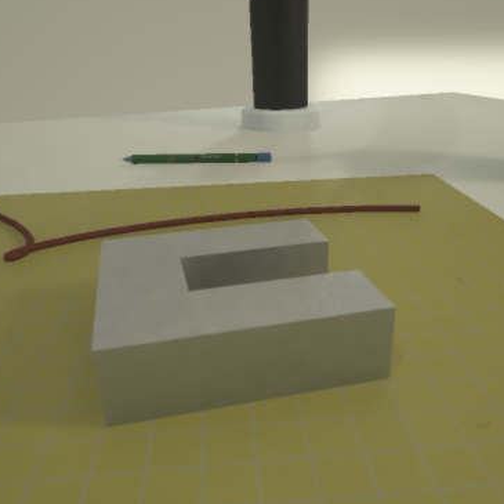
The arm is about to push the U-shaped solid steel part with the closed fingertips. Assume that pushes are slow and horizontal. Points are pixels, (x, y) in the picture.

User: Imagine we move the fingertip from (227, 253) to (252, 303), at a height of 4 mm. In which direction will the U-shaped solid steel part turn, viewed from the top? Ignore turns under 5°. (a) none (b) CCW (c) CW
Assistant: c
